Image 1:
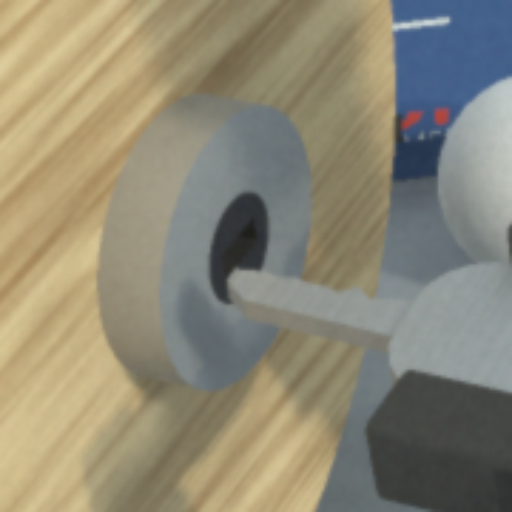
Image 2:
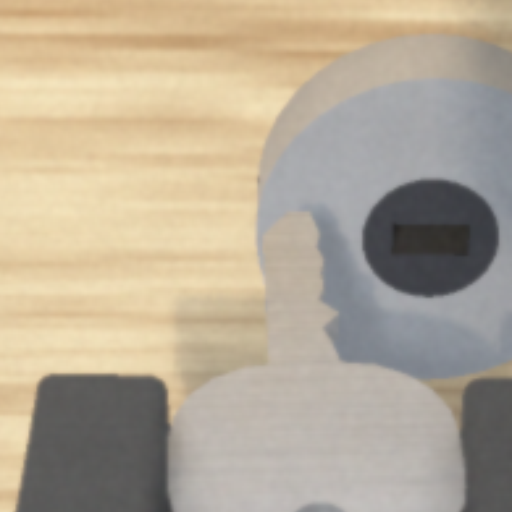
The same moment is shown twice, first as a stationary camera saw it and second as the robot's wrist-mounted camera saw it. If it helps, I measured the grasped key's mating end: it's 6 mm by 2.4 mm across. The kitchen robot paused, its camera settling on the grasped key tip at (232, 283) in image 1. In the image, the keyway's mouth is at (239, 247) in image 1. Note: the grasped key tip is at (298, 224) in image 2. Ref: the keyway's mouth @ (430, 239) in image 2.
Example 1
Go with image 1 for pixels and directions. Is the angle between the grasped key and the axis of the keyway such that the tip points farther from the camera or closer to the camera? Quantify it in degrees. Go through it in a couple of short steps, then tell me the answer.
Tip at (232, 283)
30 mm back along its center line: (508, 350)
If it were straight, that would be at (500, 343)
The difference has a component of 10.4 px farther from the camera
At about 4.1 px/mm, that's 10.4 / 4.1 = 2.5 mm
Its rear end leans asin(2.5 / 30) = 5° that way, so its tip points closer to the camera
Answer: 5° closer

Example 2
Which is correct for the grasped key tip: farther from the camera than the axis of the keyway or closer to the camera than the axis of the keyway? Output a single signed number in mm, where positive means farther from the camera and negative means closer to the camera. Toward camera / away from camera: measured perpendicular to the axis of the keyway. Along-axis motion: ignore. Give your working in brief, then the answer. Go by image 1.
Image 1: tip at (232, 283), keyway at (239, 247)
Image 2: tip at (298, 224), keyway at (430, 239)
Let g be the gap along the axis, d the offset away from image 1's camera, and s the offset downward in image 1
s ≈ 3.7 mm
In image 1 it looks 0.2 mm out along the axis: 0.88 g + 0.48 d = 0.2
In image 2 it looks -10.7 mm across the axis (right is positive): 0.64 d - 0.77 s = -10.7
Solving: g = 6.9 mm, d = -12.3 mm
Answer: -12.3

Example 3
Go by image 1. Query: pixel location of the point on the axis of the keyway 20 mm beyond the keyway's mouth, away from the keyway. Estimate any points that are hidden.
(407, 284)

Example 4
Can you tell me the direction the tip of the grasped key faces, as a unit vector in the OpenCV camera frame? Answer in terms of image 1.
[-0.94, -0.18, 0.30]

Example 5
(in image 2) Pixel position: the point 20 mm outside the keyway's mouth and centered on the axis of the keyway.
(441, 379)

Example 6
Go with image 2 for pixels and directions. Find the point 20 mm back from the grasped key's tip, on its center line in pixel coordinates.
(309, 387)

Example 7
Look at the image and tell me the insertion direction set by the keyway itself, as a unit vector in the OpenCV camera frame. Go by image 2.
[-0.03, -0.72, 0.69]

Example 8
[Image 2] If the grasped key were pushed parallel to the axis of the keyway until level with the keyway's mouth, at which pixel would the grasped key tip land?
(299, 179)

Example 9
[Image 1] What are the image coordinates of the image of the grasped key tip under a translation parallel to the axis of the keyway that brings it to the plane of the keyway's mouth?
(173, 270)

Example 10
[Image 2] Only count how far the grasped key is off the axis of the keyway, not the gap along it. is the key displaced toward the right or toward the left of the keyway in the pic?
toward the left

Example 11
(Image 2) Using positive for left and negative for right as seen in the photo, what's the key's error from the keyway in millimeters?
+11.1 mm
